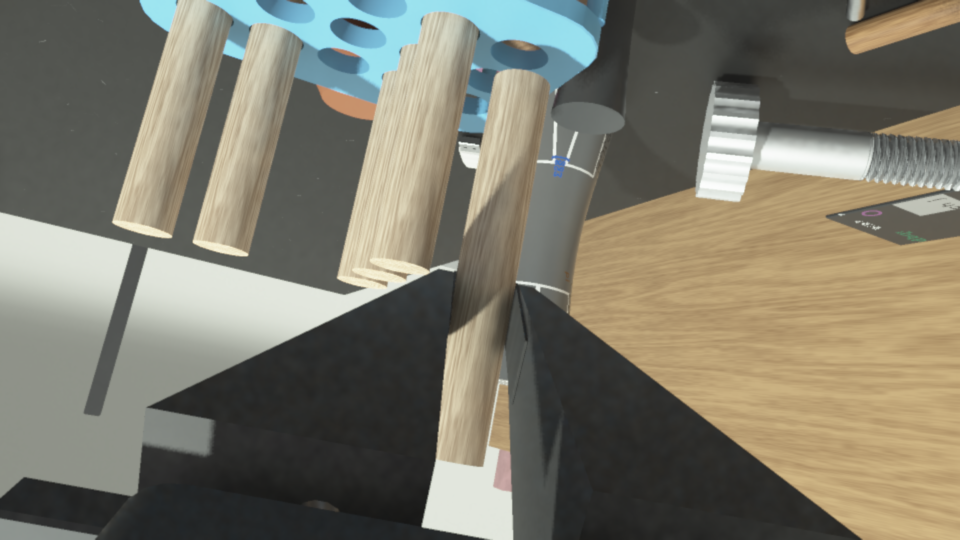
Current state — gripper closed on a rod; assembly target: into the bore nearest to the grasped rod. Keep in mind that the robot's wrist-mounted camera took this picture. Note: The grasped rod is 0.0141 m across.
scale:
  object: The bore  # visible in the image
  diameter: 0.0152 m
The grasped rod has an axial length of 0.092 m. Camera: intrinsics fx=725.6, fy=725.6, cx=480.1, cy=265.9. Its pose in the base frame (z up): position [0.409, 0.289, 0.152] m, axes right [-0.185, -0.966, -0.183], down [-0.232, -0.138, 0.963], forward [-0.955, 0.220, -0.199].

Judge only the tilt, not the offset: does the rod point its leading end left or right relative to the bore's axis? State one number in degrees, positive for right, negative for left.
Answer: 0
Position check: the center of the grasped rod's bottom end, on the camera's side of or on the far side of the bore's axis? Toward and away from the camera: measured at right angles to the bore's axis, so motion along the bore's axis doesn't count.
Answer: Camera's side
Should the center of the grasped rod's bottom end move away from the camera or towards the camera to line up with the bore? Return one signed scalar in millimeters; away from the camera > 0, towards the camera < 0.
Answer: 4.9
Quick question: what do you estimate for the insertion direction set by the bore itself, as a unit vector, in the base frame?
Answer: [0.00, 0.00, -1.00]
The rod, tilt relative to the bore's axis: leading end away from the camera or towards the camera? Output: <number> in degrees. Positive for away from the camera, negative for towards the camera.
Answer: 1
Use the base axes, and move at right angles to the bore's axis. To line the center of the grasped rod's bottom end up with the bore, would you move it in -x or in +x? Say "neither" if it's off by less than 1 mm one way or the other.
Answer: -x
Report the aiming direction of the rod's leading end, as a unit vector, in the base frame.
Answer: [-0.02, 0.01, -1.00]
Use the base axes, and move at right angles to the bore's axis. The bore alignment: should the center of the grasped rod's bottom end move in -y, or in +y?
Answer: +y
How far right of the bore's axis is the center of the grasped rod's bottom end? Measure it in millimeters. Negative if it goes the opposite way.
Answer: 2.1
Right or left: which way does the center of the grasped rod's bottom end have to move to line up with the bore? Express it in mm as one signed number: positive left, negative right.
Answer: 2.1
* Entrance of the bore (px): (519,55)
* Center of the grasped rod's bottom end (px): (522,83)
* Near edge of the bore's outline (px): (521,40)
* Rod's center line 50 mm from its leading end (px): (486,277)
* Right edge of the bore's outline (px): (548,60)
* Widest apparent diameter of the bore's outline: 59 px
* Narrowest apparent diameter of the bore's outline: 29 px
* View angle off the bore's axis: 62°
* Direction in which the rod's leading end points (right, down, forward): [0.18, -0.96, 0.22]
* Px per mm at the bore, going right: 3.9
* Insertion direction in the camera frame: [0.18, -0.96, 0.20]
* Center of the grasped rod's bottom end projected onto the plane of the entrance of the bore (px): (528,47)
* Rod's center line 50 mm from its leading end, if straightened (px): (485,278)
